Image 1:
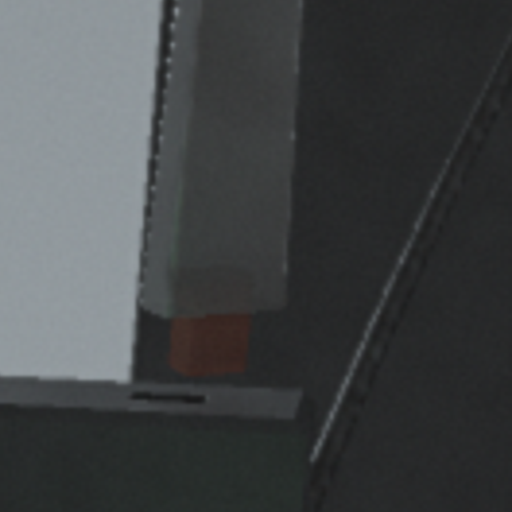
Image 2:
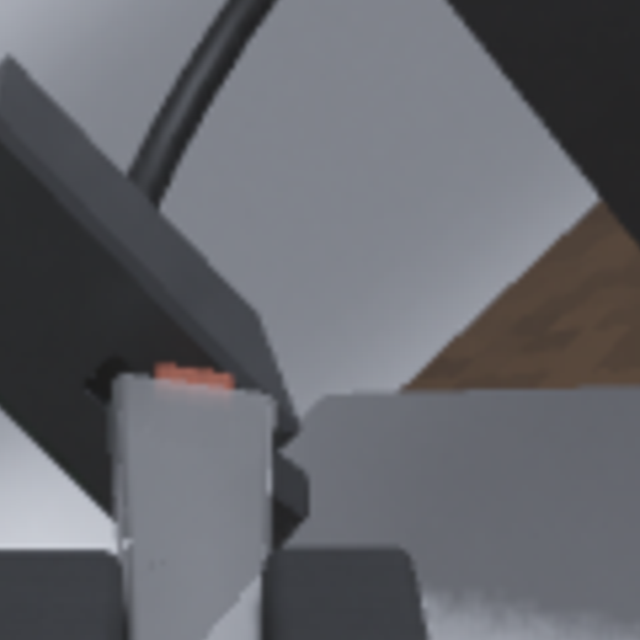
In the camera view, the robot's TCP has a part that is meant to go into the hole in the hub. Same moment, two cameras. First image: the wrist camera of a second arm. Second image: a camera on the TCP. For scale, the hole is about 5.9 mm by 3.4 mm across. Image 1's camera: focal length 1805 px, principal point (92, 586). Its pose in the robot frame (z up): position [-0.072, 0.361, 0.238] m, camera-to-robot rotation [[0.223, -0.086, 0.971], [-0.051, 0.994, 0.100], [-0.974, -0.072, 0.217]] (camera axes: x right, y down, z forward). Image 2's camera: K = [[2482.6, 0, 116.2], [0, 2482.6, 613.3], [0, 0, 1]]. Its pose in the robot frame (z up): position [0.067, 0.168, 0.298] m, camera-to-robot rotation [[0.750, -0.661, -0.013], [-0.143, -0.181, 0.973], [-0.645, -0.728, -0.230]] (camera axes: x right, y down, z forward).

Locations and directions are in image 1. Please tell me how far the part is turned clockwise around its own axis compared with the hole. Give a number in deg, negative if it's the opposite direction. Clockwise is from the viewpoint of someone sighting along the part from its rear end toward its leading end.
-38
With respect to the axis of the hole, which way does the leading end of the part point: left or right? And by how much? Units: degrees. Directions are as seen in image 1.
left, 3°
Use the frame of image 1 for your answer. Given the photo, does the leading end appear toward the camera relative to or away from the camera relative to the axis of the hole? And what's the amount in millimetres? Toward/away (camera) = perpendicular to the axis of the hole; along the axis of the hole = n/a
away, 4.1 mm
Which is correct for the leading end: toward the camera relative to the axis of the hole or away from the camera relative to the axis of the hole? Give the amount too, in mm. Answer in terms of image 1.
away, 4.1 mm
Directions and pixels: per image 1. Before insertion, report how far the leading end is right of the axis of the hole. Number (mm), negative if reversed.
3.1
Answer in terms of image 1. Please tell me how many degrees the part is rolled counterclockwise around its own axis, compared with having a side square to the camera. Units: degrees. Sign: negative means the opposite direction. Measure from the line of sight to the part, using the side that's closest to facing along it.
33
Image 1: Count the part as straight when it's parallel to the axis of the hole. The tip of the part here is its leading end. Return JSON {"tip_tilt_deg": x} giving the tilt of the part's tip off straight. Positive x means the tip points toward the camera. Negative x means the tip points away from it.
{"tip_tilt_deg": -7}
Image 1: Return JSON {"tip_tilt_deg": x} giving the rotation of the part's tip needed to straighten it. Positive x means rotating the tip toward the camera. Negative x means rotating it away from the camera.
{"tip_tilt_deg": 7}
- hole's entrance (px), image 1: (168, 397)
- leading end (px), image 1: (206, 369)
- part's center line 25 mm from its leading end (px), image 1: (234, 64)
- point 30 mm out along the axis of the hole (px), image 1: (181, 18)
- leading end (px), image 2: (191, 387)
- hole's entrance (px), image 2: (125, 397)
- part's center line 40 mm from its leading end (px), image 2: (193, 599)
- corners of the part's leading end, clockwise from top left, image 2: (157, 363), (230, 373), (223, 412), (151, 401)
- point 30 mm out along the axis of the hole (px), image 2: (134, 495)
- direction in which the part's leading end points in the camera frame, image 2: [0.02, -0.42, 0.91]
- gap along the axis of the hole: 1.8 mm
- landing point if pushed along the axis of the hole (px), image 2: (190, 382)
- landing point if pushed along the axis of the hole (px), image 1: (206, 390)
